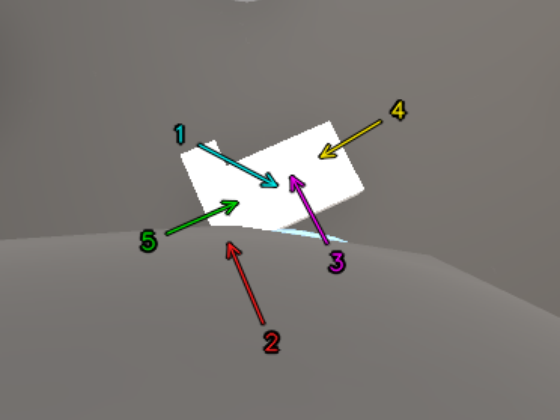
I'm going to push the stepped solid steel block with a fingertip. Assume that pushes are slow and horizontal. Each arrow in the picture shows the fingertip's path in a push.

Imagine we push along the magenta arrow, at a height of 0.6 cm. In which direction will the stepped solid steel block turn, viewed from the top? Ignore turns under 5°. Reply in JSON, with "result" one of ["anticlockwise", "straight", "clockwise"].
{"result": "anticlockwise"}
